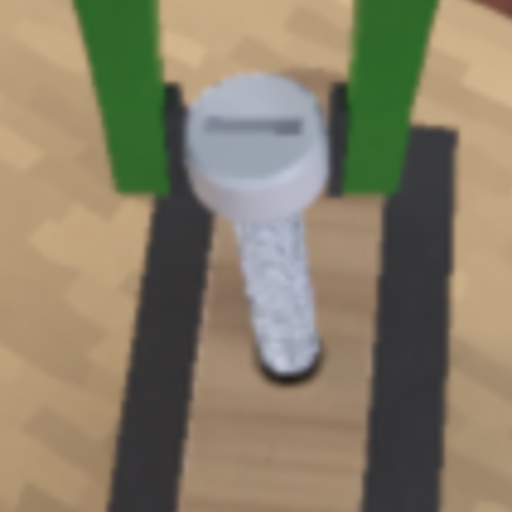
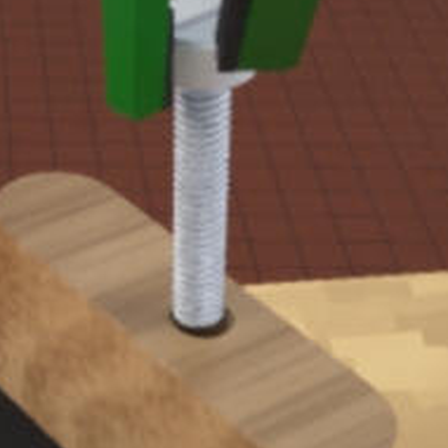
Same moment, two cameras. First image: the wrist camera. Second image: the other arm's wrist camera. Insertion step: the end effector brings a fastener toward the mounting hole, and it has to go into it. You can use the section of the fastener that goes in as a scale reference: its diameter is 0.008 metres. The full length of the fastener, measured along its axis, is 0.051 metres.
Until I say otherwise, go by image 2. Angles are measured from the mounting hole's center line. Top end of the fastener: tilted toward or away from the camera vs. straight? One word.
toward
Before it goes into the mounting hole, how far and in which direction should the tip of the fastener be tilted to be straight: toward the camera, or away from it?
3° toward the camera
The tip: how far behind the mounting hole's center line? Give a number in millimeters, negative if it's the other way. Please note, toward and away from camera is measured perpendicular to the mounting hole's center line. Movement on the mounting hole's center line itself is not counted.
1
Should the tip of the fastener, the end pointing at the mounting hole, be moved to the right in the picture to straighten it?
No
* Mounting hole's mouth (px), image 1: [288, 355]
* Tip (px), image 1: [288, 347]
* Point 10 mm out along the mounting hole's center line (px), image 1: [289, 324]
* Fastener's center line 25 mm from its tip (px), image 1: [273, 254]
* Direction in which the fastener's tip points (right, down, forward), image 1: [0.10, 0.38, 0.92]
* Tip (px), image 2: [198, 312]
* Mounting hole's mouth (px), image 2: [201, 318]
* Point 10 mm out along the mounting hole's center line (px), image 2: [209, 266]
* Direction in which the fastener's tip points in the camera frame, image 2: [0.07, 0.76, 0.65]
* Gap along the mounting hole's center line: 1 mm
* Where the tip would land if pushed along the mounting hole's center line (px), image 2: [197, 315]
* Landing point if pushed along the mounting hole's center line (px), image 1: [288, 348]
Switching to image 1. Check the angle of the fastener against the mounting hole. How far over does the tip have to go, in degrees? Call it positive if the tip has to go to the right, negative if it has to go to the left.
-5°
